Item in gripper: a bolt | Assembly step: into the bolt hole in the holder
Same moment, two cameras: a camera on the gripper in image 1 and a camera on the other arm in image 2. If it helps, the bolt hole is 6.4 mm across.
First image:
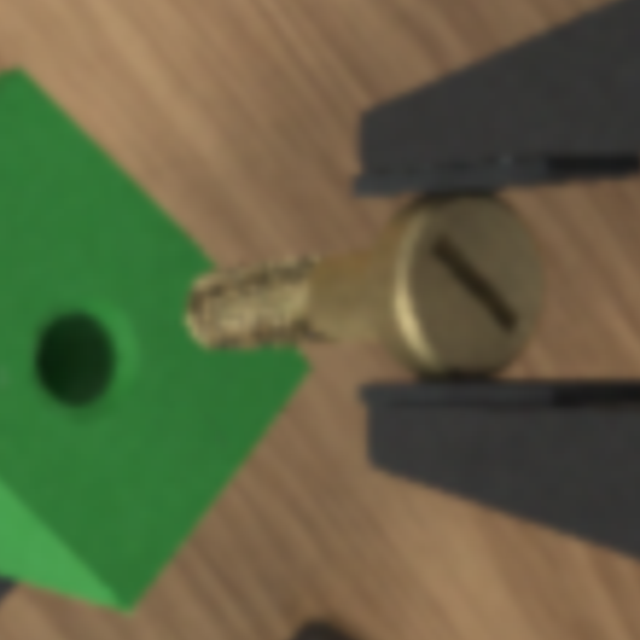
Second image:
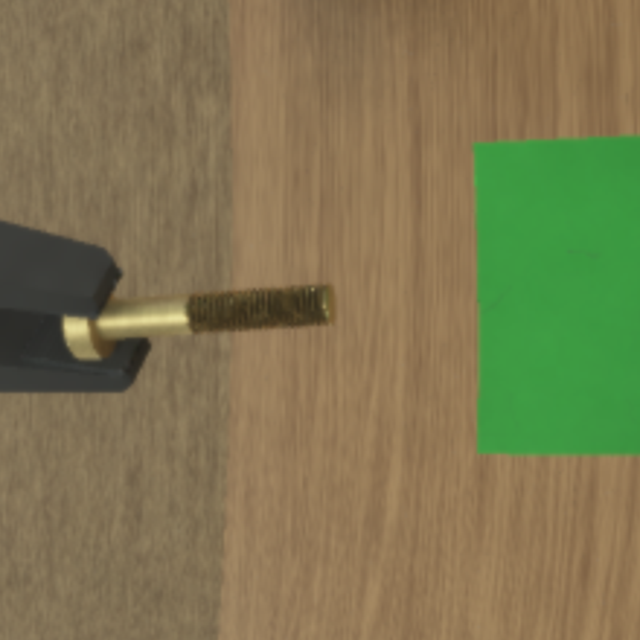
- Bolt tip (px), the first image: (219, 309)
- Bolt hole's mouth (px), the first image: (83, 359)
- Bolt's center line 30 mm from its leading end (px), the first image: (454, 286)
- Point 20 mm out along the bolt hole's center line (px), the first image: (210, 368)
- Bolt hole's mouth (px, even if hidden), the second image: (487, 290)
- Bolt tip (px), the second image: (331, 304)
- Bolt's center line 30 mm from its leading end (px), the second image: (93, 320)
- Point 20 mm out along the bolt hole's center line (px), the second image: (310, 293)
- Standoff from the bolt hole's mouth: 18 mm
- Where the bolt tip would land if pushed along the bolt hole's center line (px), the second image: (490, 301)
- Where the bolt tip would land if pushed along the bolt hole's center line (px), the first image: (102, 306)
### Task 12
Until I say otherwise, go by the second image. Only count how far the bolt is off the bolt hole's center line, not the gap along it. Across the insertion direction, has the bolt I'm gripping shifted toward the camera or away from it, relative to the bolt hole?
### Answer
It has shifted away from the camera.
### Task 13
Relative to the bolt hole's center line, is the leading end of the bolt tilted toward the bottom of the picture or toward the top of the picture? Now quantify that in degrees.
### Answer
Up, 3 degrees
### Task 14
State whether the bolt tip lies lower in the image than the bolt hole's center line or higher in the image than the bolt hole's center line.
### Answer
Lower
